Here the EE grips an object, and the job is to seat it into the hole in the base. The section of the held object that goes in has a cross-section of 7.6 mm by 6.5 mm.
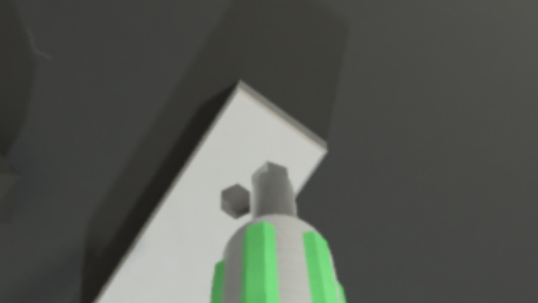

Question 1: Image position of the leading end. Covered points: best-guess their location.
[271, 180]
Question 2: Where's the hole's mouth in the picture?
[236, 201]
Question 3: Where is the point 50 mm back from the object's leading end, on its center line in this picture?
[275, 248]
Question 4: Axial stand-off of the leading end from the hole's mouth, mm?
Hard to tell when looking along the axis: roughly 20 to 50 mm. A look from the side would help.
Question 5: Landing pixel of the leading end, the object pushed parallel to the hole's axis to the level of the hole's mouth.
[275, 142]
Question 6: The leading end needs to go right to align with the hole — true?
No
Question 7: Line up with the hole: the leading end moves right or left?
Left
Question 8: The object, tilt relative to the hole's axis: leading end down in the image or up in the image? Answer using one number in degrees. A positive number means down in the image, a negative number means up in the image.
-1
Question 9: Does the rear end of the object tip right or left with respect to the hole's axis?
Right
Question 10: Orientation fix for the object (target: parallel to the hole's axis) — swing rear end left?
Yes
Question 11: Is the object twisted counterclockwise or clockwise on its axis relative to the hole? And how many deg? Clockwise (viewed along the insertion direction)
Counterclockwise, 16°
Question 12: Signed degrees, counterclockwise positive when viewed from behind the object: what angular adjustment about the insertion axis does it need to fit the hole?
-16
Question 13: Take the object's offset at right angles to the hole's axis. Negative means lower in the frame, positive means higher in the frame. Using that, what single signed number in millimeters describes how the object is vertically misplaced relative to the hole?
+13 mm
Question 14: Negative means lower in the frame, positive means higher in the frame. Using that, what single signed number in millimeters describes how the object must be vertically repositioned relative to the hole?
-13 mm
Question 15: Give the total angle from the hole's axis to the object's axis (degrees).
2°
